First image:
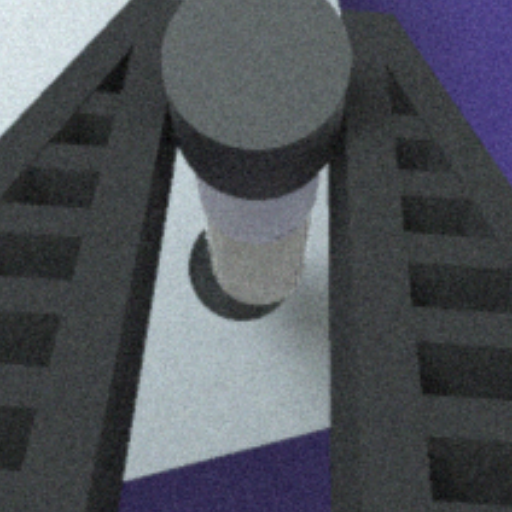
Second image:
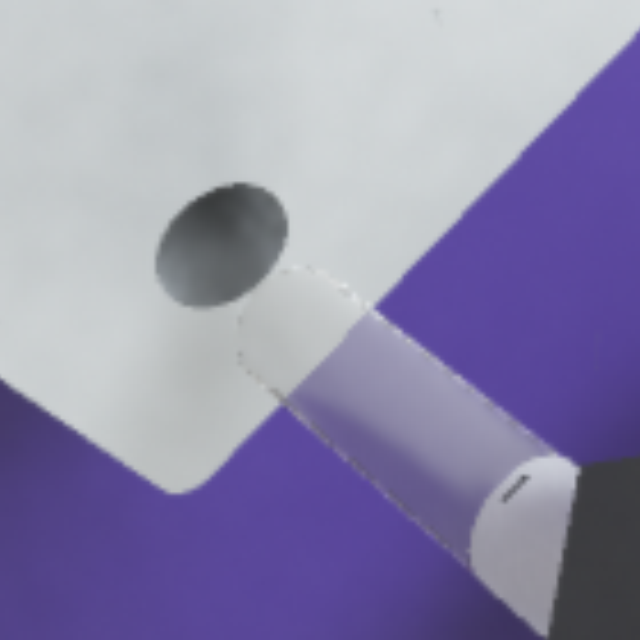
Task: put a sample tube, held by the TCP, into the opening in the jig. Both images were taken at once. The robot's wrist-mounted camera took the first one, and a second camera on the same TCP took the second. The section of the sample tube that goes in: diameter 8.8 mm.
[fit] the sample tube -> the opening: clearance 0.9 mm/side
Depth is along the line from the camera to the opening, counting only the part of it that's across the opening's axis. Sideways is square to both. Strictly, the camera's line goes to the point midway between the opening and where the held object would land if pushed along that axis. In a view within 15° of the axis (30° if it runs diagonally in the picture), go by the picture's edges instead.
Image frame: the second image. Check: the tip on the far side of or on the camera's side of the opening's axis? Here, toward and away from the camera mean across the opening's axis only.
Far side
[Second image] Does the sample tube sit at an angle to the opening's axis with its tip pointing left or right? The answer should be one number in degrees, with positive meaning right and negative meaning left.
-8
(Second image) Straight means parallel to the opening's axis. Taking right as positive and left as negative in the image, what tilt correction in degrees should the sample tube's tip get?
8°
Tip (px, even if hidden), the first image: (258, 258)
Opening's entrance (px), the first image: (242, 266)
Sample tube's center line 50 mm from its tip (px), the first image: (257, 107)
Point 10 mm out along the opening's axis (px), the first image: (242, 261)
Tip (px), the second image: (283, 319)
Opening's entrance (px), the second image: (222, 246)
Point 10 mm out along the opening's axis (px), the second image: (277, 316)
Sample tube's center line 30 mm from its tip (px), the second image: (532, 525)
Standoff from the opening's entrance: 9.0 mm
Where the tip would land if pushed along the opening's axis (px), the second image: (234, 256)
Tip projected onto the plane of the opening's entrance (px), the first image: (257, 263)
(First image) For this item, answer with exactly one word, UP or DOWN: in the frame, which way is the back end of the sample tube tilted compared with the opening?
UP
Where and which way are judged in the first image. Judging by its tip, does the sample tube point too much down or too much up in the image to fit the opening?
down
